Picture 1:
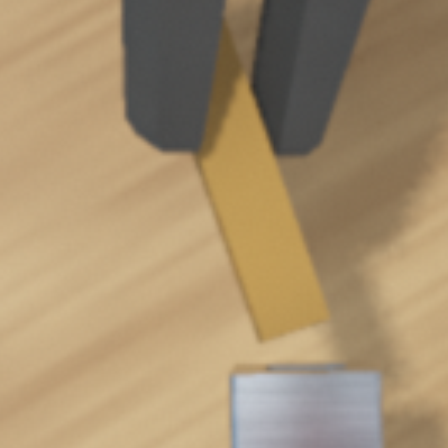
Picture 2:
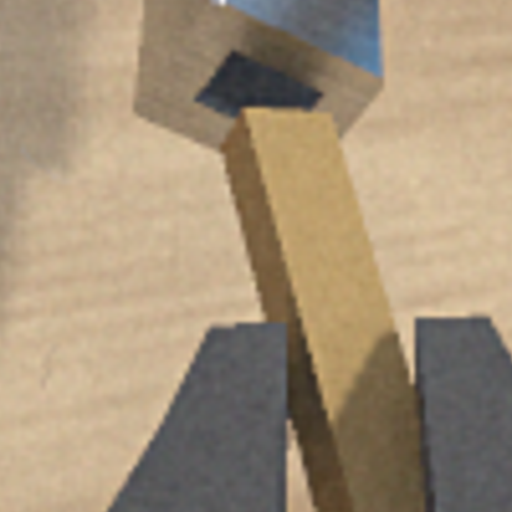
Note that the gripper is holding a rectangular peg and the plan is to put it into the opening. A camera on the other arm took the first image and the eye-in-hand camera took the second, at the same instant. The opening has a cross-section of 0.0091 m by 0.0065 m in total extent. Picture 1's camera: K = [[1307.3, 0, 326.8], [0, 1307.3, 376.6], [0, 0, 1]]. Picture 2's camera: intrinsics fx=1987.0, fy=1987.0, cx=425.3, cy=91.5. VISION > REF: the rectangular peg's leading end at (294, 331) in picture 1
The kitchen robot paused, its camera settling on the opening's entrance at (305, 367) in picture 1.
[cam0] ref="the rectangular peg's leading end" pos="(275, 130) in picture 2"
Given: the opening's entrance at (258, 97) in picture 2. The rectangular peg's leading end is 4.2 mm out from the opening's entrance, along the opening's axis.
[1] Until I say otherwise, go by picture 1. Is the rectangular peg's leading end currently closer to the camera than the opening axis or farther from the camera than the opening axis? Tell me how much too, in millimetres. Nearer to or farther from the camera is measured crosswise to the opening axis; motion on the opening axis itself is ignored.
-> 1 mm closer
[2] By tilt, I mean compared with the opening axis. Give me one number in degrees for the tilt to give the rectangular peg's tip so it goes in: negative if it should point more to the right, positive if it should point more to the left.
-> +18°
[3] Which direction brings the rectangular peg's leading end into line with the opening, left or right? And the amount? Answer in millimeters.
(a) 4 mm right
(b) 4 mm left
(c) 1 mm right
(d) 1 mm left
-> c
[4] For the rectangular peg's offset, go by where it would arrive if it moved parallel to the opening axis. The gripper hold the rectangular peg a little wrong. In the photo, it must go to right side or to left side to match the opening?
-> Right side
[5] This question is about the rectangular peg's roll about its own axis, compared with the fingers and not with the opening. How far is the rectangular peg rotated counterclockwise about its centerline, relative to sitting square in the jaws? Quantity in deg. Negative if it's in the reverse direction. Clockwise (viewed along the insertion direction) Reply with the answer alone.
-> -25
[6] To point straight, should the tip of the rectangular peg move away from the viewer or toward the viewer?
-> away
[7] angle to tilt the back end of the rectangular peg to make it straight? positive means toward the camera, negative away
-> +4°
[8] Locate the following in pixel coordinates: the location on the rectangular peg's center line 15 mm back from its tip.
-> (250, 206)
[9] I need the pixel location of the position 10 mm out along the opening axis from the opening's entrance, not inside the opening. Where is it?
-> (303, 280)
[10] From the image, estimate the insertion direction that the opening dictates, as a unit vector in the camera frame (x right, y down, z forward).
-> [0.02, 0.99, 0.10]
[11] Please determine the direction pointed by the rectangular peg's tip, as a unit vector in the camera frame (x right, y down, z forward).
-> [0.33, 0.94, 0.03]
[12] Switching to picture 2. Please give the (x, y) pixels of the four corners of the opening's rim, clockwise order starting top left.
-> (231, 49), (325, 93), (284, 142), (192, 100)
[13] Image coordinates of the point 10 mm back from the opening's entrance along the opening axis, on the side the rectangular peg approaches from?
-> (257, 177)
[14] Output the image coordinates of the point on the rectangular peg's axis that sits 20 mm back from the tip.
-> (333, 335)
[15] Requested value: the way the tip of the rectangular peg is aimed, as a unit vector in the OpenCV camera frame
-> [-0.27, -0.78, 0.57]
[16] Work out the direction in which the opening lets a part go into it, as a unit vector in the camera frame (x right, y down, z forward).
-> [-0.05, -0.65, 0.76]
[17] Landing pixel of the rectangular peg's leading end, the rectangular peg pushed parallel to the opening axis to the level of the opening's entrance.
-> (275, 97)
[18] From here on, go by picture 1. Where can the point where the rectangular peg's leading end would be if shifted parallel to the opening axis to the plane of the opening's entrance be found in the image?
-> (295, 368)
